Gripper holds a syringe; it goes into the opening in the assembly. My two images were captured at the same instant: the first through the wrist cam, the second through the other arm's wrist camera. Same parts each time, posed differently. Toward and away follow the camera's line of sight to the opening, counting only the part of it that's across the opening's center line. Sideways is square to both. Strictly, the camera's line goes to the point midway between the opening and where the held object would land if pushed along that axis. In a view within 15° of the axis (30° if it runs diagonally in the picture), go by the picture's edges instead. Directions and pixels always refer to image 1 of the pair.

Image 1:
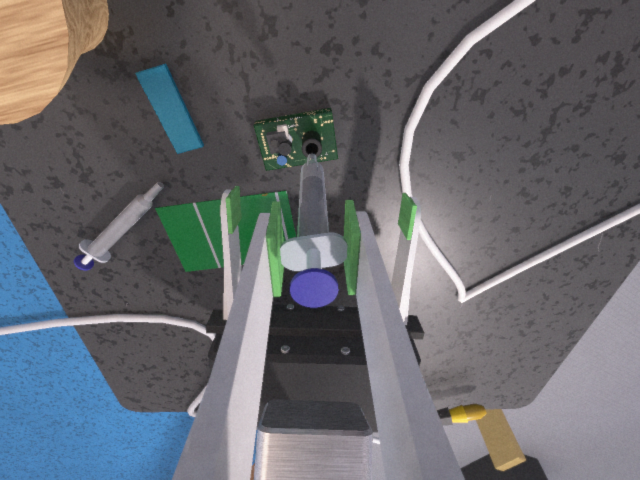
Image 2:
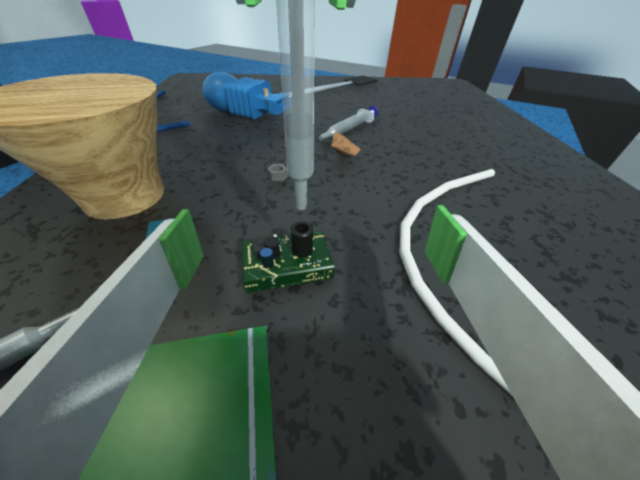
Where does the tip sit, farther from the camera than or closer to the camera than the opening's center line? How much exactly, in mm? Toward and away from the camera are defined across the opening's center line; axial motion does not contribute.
0.0 mm
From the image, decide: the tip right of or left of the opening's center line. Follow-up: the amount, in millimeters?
0.0 mm
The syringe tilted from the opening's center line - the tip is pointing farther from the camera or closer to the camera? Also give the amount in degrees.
0.0 degrees

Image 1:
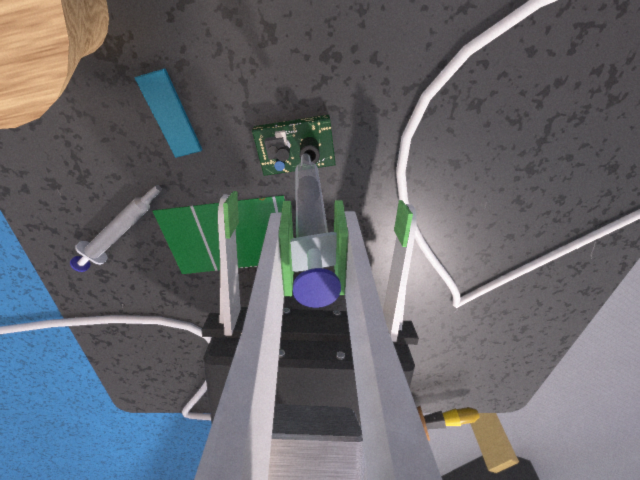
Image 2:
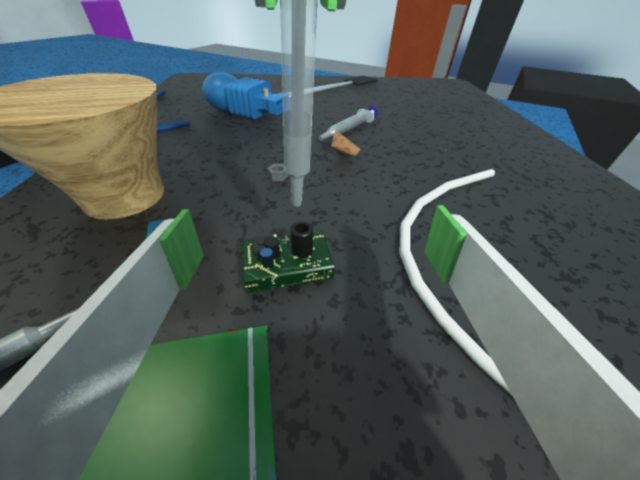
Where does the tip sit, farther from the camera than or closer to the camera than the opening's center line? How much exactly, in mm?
3.2 mm closer
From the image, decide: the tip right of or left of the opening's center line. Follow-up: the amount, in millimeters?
2.0 mm left
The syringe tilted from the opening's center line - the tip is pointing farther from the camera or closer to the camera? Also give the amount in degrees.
0.0 degrees

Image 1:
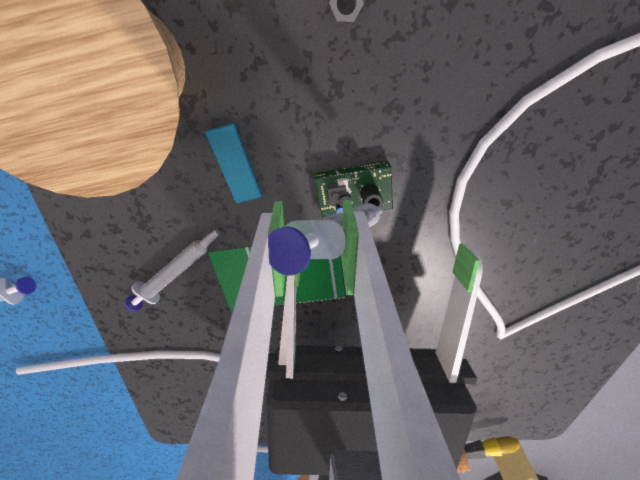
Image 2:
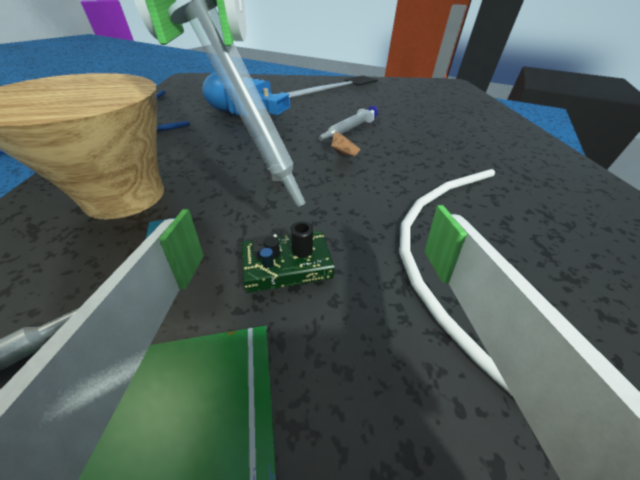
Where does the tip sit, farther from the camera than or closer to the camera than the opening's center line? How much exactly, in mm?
2.0 mm closer
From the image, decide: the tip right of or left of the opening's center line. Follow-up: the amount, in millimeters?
0.8 mm right
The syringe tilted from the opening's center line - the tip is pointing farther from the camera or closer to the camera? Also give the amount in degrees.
28.9 degrees farther

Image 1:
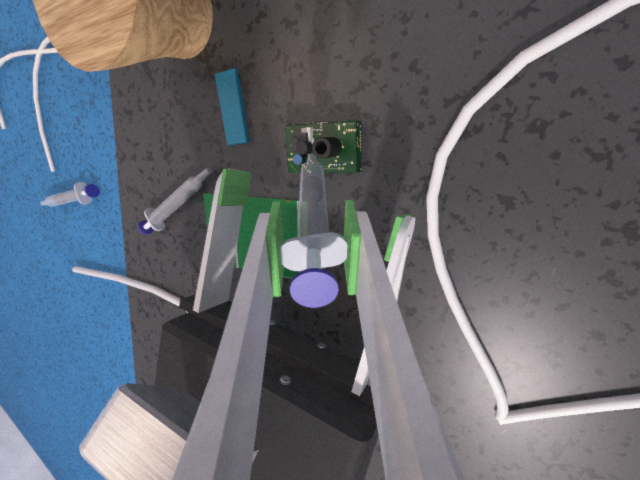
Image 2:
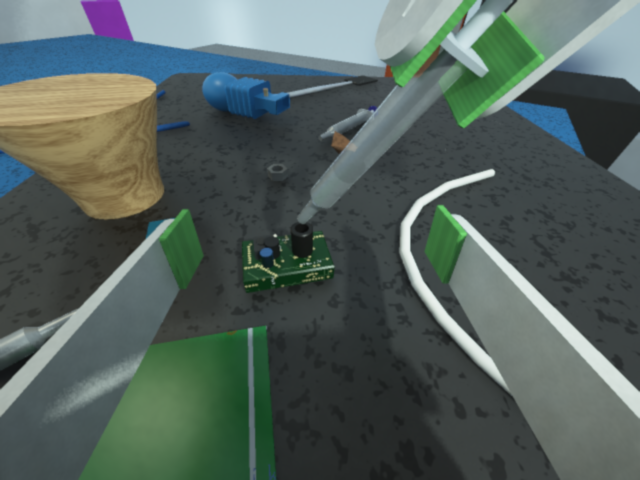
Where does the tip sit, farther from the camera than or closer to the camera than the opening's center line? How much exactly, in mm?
0.9 mm farther
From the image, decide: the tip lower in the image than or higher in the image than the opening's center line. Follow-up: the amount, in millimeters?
4.3 mm lower
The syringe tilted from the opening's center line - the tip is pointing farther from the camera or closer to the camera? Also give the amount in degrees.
25.8 degrees farther
